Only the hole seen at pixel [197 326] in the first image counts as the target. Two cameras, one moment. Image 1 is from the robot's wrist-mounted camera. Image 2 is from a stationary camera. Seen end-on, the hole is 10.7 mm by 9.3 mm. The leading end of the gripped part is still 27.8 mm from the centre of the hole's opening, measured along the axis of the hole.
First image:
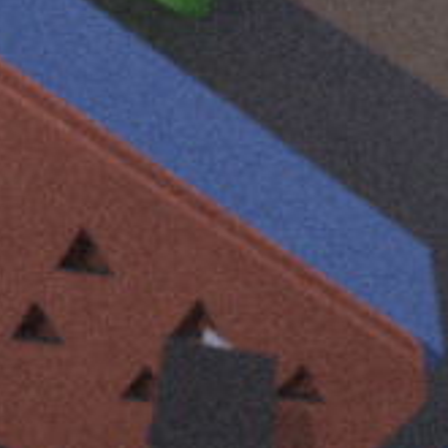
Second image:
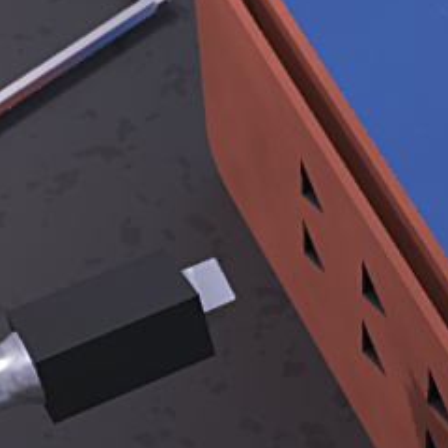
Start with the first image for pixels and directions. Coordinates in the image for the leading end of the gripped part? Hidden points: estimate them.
(216, 351)
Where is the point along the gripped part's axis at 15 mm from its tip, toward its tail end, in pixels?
(211, 405)
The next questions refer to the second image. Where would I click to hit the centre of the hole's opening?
(370, 290)
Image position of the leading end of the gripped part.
(225, 285)
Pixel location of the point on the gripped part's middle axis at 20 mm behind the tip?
(124, 327)
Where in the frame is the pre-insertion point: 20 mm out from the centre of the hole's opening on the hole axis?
(276, 330)
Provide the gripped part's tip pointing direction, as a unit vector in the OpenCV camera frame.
[0.89, -0.34, 0.30]
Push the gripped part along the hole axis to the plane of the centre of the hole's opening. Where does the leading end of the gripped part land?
(360, 228)
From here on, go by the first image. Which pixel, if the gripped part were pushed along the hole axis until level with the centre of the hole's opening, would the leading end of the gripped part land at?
(223, 264)
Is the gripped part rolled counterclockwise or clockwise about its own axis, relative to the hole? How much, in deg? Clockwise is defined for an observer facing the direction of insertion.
25 degrees counterclockwise
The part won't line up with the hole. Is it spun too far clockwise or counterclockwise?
It's spun 25° too far counterclockwise.
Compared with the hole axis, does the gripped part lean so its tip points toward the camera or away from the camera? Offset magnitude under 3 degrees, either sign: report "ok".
ok
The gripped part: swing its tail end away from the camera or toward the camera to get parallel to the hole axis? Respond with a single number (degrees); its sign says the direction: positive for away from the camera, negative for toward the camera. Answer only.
0
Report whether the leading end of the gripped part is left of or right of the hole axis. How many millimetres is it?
4.1 mm right
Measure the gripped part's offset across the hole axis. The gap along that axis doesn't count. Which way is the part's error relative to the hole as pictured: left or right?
Right
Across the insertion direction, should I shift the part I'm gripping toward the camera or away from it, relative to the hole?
I should shift it away from the camera.
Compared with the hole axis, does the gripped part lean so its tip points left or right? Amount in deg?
0 degrees
